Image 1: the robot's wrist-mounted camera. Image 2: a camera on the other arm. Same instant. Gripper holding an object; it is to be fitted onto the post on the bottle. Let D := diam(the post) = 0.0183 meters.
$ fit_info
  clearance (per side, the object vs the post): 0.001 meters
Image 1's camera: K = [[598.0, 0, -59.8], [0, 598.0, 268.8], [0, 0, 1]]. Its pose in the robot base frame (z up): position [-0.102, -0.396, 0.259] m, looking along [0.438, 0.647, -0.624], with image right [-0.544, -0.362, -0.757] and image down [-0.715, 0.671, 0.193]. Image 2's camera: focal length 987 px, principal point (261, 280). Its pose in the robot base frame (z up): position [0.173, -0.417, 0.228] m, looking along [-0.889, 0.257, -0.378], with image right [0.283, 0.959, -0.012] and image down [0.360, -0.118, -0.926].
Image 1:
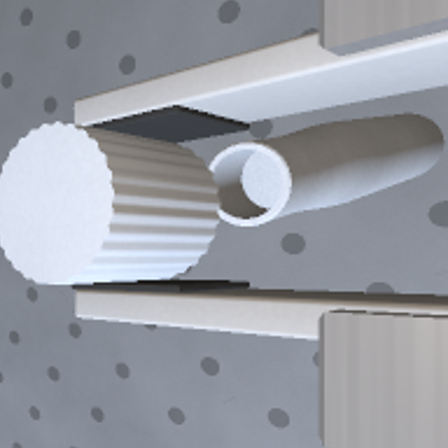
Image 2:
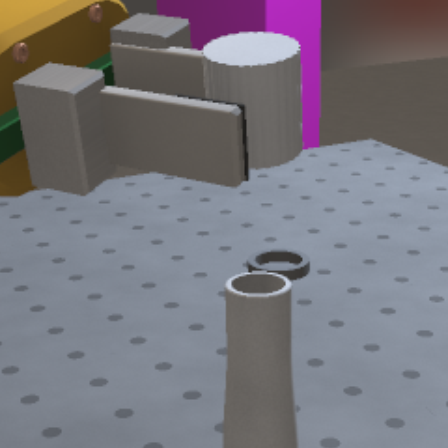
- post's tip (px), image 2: (258, 283)
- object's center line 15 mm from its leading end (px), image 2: (253, 94)
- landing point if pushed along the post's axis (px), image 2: (258, 282)
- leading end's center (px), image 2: (256, 148)
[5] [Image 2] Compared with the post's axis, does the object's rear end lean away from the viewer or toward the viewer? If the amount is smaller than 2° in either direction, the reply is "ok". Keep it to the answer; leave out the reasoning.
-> toward
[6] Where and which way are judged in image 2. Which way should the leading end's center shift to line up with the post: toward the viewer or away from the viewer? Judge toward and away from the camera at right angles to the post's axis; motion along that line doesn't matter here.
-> toward
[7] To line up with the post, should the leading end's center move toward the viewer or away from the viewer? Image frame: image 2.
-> toward
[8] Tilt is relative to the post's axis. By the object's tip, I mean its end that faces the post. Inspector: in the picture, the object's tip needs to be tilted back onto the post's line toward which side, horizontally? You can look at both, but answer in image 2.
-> Left
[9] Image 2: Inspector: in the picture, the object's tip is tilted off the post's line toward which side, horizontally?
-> Right
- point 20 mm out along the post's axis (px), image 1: (199, 195)
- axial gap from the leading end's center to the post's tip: 37.6 mm
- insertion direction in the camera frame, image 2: [0.01, 0.93, 0.38]
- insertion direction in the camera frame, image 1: [0.76, -0.19, 0.62]
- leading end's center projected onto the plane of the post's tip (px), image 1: (247, 188)
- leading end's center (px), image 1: (154, 211)
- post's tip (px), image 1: (244, 184)
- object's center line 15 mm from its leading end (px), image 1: (99, 207)
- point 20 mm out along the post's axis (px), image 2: (257, 214)
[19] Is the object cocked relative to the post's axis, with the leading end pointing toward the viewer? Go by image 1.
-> yes
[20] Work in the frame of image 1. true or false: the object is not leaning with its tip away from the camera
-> true
